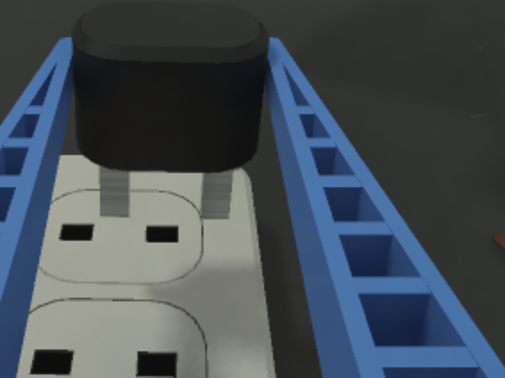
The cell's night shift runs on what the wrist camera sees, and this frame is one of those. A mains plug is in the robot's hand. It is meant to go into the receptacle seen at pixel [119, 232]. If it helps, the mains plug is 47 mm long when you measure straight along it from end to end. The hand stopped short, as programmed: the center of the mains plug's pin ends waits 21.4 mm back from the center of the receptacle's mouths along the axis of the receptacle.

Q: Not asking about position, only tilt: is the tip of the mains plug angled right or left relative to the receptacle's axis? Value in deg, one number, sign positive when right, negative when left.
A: -1
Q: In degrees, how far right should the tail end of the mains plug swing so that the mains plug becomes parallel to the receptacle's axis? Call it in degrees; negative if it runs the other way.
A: -1
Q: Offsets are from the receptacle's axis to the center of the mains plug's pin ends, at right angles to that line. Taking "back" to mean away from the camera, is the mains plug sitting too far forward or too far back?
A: too far forward
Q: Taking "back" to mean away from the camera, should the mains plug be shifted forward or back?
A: back
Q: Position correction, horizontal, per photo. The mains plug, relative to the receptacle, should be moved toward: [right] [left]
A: Left
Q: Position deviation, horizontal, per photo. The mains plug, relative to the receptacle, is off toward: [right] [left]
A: Right
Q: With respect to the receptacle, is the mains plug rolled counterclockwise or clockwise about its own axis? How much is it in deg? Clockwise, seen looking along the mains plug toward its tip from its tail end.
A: 1° counterclockwise
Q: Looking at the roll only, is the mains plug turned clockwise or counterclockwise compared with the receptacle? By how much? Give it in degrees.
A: 1° counterclockwise
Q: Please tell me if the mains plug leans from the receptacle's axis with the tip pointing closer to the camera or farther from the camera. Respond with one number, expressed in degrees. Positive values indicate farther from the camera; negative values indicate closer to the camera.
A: 0
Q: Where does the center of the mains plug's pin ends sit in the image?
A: (164, 213)
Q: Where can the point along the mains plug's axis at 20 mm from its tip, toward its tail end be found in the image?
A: (167, 140)
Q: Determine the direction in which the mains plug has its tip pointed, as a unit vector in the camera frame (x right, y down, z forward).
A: [-0.03, 0.87, 0.50]
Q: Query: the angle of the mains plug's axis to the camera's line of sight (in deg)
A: 48
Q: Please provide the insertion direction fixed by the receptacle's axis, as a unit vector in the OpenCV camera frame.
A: [-0.01, 0.87, 0.49]
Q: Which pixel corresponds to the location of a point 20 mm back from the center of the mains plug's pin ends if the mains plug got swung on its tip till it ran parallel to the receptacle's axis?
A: (165, 140)
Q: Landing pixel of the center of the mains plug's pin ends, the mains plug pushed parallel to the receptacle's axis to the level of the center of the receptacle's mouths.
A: (164, 282)
